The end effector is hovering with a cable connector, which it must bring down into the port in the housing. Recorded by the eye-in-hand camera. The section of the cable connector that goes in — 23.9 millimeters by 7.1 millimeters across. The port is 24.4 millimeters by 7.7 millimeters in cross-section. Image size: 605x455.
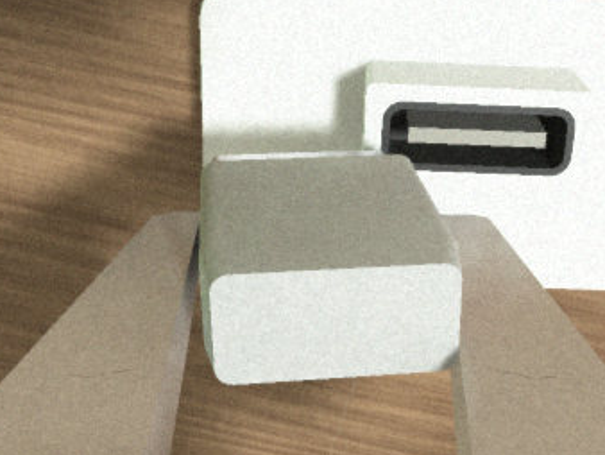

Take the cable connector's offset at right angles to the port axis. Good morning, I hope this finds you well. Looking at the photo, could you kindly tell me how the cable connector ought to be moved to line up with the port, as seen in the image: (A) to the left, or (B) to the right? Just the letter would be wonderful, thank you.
B
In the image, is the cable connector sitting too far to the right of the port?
No
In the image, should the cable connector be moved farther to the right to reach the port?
Yes
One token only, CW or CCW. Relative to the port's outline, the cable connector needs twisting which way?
CW
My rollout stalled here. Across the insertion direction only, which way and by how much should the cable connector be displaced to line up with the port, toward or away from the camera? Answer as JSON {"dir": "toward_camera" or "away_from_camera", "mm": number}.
{"dir": "toward_camera", "mm": 1.2}
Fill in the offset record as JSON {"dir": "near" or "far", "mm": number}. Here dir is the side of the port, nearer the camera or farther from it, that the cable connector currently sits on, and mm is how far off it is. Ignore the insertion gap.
{"dir": "far", "mm": 1.2}
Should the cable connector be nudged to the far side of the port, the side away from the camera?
No
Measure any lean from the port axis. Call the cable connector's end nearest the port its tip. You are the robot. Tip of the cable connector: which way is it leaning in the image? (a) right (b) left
b
